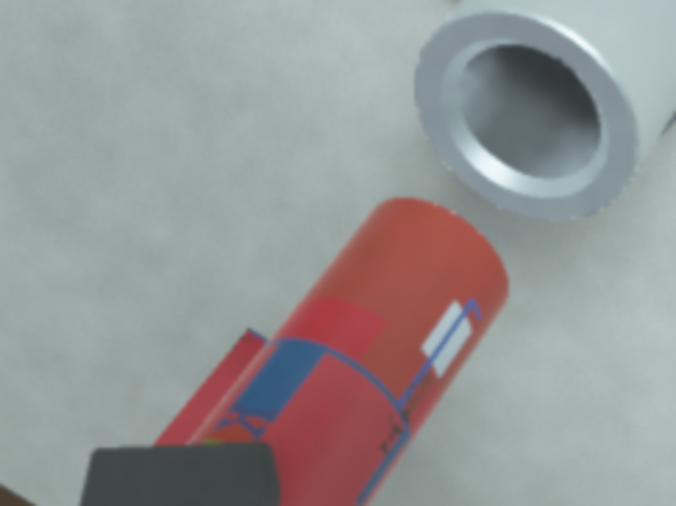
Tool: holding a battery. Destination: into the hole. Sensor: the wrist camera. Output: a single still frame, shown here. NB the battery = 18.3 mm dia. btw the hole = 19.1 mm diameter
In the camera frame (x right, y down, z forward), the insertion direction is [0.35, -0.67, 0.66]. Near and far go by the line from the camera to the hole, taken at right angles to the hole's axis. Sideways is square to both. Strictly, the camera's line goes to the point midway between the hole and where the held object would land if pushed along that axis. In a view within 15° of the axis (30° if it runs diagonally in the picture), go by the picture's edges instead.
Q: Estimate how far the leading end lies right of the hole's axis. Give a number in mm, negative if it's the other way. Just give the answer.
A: 1.6

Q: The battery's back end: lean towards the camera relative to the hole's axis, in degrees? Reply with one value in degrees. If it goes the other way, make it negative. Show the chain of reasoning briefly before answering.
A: If it were straight, the battery would be seen about 47° from end-on
It's seen about 54° from end-on
Its back end leans 54 - 47 = 7° farther from the camera, so its leading end points closer to the camera
Answer: -7

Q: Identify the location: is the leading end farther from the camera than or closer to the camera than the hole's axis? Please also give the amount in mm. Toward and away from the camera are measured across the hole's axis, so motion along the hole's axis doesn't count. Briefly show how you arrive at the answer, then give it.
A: Leading end at (439, 258), hole at (523, 120)
Gap along the axis ≈ 25.5 mm
Pushed straight in, it lands at (527, 137)
Its miss has a component of 10.4 px farther from the camera
Scale that way ≈ 6.11 px/mm
Offset = 10.4 / 6.11 = 1.7 mm
Answer: 1.7 mm farther

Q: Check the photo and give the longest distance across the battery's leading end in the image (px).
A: 163

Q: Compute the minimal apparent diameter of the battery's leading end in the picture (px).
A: 94

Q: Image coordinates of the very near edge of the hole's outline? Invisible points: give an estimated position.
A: (559, 71)

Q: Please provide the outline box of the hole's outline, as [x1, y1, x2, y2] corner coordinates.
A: [453, 51, 595, 186]

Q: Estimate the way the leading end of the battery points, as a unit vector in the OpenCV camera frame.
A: [0.41, -0.72, 0.56]

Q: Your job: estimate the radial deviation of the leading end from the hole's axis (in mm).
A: 2.3
